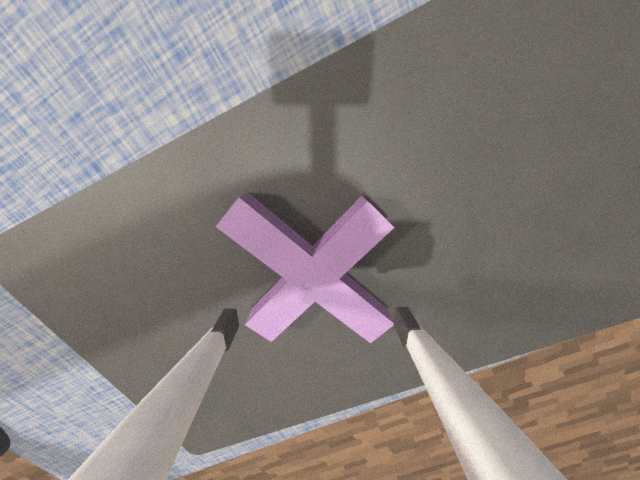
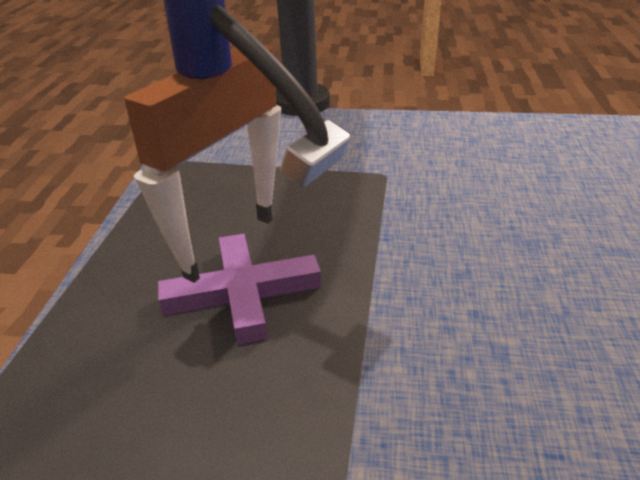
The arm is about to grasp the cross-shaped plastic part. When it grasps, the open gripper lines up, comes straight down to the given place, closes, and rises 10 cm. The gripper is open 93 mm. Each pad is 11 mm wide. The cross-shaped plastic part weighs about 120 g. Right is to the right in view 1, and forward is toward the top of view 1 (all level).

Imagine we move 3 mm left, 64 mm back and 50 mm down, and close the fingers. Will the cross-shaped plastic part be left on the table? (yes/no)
yes
